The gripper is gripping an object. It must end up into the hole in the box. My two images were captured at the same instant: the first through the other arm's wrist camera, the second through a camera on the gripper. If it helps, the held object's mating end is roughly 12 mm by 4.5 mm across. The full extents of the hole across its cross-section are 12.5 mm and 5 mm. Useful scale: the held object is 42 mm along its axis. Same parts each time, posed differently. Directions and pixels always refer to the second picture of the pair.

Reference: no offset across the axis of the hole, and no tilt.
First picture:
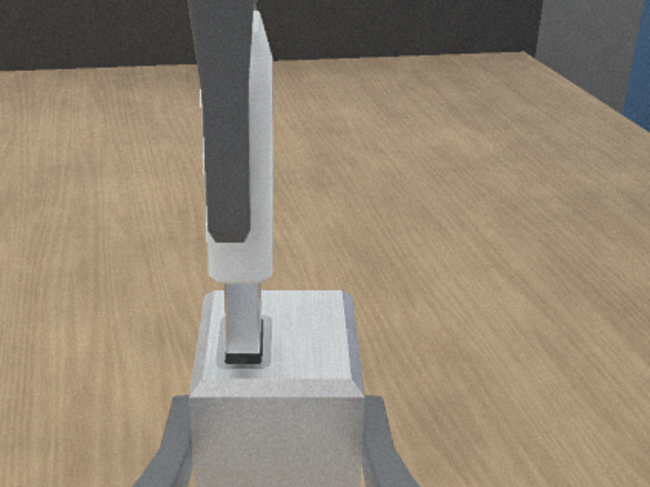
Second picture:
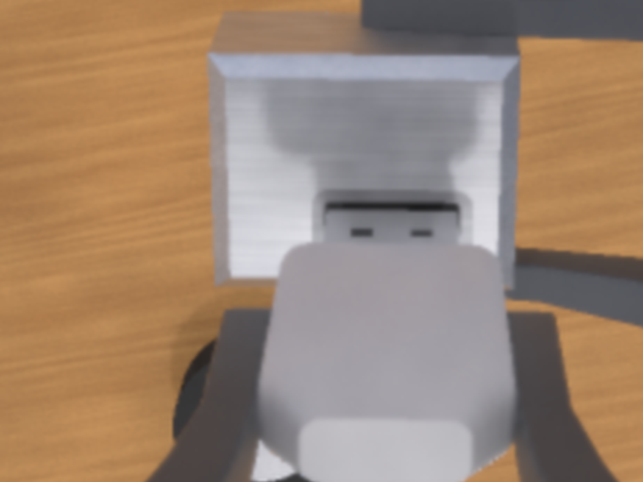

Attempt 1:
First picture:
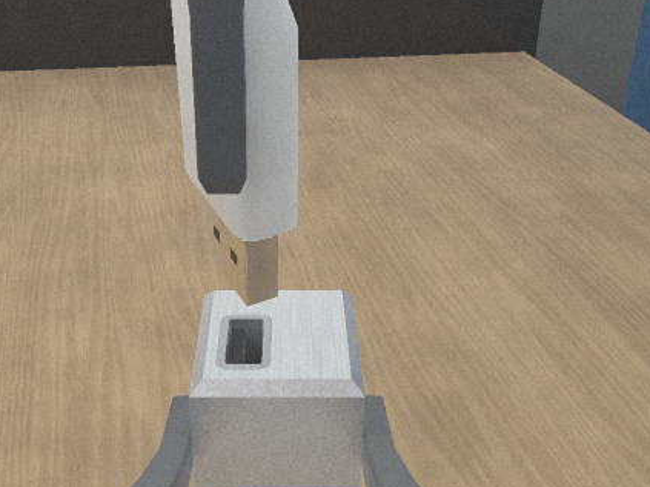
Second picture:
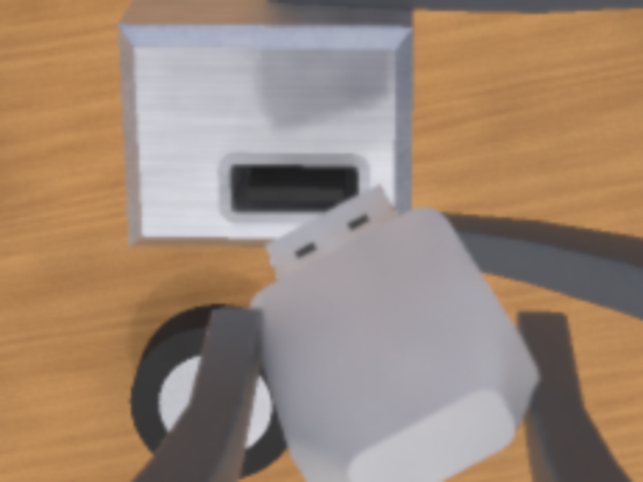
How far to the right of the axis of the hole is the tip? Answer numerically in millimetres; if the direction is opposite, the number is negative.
+4.2
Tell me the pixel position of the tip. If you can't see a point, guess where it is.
(332, 233)
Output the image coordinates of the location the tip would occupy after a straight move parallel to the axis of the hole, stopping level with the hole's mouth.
(337, 187)
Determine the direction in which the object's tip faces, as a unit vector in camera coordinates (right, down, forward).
[-0.20, -0.35, 0.91]
